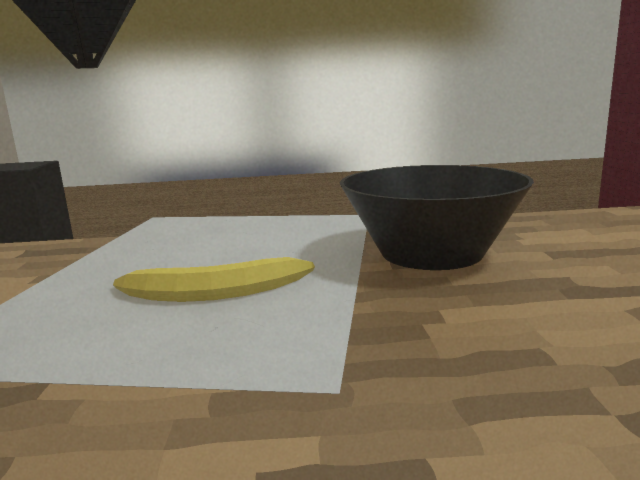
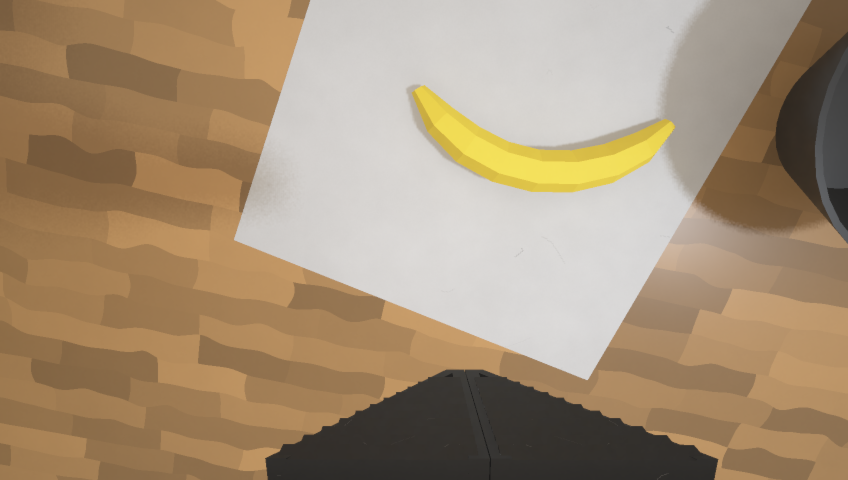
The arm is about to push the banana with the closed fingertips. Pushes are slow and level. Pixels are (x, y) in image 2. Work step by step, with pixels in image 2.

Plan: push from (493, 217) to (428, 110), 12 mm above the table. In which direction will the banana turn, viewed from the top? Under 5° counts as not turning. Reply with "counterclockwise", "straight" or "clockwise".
Center of mass: (537, 155)
Looking along the push, its line passes 43 mm left of the center of mass.
Pushing on the left turns it clockwise.
Answer: clockwise
